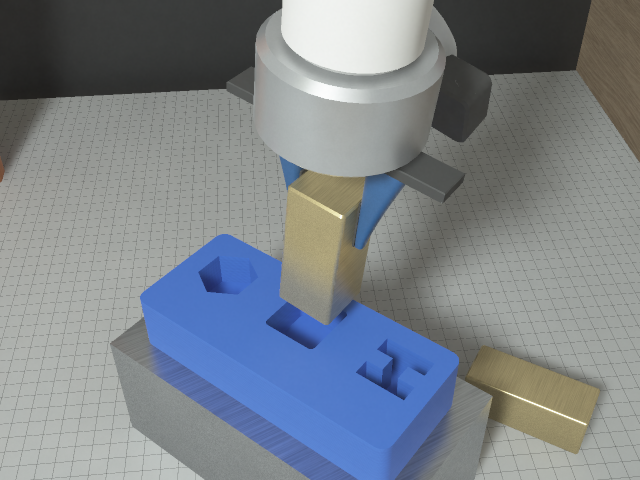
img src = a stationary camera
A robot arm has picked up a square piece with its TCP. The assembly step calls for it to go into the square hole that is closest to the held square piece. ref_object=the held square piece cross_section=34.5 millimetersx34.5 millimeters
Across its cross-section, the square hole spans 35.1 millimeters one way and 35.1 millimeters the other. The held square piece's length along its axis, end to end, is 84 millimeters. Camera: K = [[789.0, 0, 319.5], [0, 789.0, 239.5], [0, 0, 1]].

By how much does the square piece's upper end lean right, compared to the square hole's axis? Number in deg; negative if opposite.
5
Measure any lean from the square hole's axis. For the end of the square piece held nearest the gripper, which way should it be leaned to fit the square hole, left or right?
left
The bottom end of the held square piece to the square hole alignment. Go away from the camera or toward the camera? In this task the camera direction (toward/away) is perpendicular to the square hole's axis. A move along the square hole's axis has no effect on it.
Toward
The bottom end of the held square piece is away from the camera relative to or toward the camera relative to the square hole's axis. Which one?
Away
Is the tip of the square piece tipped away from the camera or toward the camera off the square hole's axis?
Away
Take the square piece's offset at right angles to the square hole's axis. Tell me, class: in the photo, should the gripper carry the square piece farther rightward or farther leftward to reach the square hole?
It should carry it farther leftward.
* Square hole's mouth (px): [306, 318]
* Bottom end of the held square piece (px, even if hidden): [319, 294]
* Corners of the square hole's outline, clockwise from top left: [263, 322], [301, 288], [348, 314], [311, 350]
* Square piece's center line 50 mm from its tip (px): [328, 232]
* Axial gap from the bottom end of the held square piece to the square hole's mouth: 15.9 mm
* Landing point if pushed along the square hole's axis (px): [320, 313]
